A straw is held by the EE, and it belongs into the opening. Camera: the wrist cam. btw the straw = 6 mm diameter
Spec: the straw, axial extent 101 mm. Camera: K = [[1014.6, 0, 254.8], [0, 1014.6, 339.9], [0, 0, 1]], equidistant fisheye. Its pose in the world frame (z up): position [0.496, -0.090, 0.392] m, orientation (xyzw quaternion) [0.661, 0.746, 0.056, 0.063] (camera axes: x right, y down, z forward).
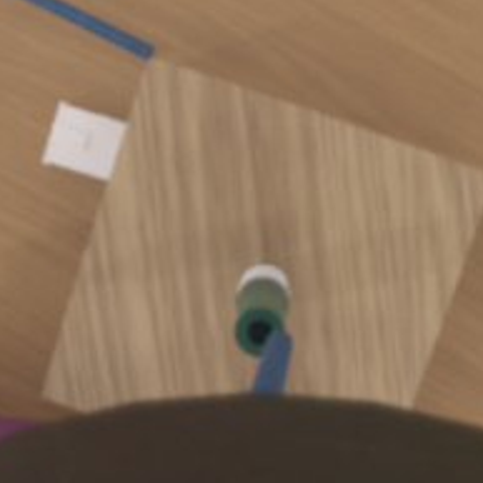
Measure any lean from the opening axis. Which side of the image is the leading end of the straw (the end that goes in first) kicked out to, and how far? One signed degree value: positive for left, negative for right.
-3°

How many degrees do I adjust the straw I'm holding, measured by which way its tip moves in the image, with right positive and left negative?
-3°

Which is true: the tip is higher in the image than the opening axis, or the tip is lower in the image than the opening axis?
Higher

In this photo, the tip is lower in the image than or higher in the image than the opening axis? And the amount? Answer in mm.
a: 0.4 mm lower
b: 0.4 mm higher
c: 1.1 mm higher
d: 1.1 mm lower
c

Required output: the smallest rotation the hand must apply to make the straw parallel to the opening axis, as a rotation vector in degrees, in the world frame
[-3, 0, 0]

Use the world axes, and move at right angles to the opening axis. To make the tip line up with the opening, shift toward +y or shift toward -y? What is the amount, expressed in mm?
-y, 5.0 mm

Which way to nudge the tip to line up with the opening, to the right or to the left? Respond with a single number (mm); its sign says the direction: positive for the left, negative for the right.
+5.1

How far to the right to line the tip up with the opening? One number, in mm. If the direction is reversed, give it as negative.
-5.1

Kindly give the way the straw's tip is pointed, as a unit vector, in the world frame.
[-0.01, 0.05, -1.00]
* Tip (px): [280, 342]
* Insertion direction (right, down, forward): [0.02, -0.17, 0.99]
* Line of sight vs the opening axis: 9°
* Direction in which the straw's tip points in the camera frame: [0.07, -0.17, 0.98]

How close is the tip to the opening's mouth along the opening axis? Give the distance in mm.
Hard to tell from nearly end-on: probably 16 to 42 mm. A look from the side would help.
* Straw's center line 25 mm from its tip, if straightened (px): [280, 363]
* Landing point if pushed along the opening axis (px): [279, 328]
